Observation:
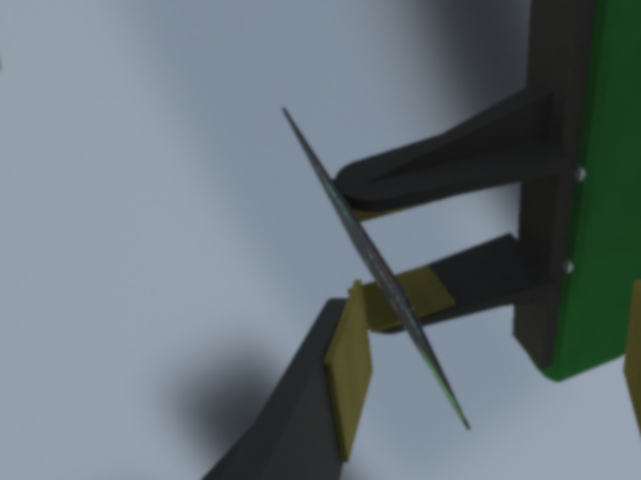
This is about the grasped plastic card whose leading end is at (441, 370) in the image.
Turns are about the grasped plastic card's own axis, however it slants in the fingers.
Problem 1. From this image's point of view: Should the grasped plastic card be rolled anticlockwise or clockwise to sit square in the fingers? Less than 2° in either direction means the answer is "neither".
Clockwise
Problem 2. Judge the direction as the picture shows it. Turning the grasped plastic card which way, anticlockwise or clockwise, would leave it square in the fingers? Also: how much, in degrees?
15.1° clockwise
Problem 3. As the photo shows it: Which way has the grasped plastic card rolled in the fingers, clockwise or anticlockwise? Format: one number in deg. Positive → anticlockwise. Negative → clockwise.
15.1
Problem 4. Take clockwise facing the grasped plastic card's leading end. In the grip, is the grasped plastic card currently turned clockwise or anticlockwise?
Anticlockwise
